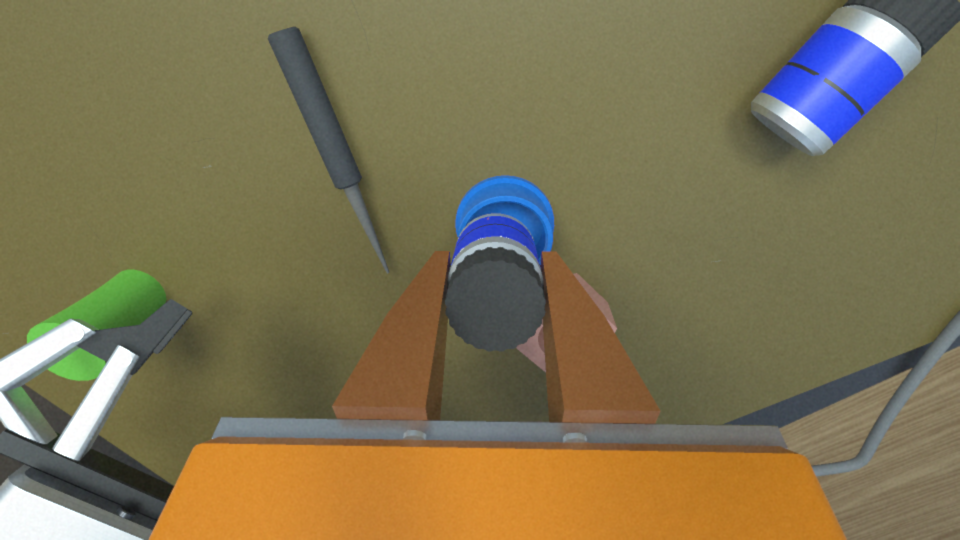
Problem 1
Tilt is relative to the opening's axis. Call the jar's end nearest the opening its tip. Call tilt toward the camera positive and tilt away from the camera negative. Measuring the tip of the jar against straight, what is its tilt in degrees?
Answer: -9°
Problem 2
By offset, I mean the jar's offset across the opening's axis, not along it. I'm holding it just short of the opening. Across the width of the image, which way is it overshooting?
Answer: To the left.
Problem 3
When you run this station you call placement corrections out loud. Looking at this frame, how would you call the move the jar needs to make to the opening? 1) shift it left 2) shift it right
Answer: 2
